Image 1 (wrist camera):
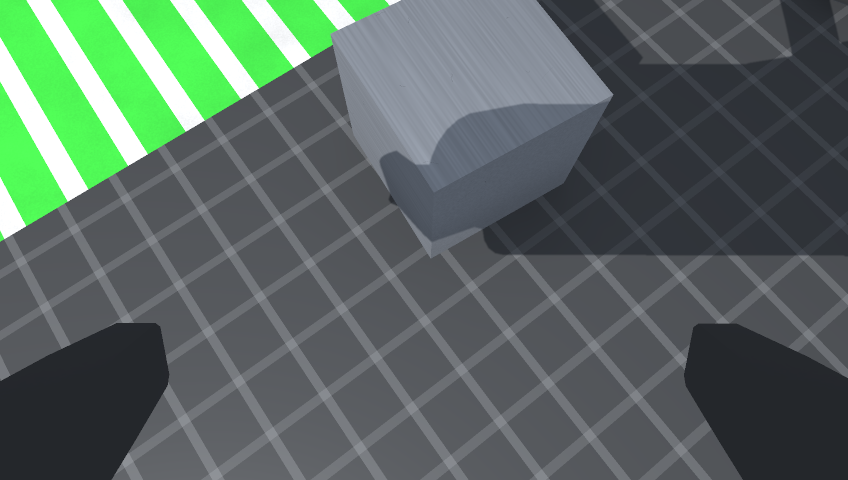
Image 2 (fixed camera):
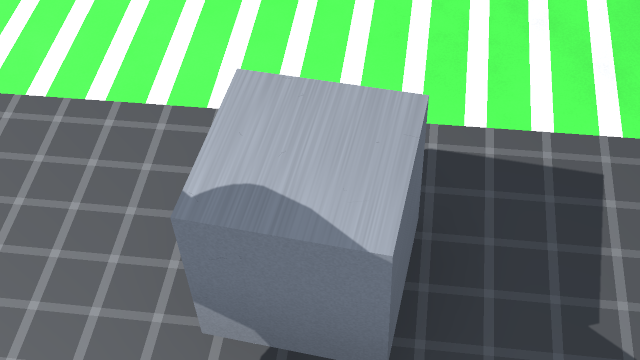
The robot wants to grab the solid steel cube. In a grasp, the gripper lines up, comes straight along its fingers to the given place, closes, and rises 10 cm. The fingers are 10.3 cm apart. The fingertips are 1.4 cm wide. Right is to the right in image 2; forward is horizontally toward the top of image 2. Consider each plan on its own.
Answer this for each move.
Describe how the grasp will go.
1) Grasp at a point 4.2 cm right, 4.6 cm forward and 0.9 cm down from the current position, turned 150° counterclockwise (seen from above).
The fingers miss it, and close on air.
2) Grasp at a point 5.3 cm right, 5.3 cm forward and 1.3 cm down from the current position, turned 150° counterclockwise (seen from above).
The fingers miss it, and close on air.
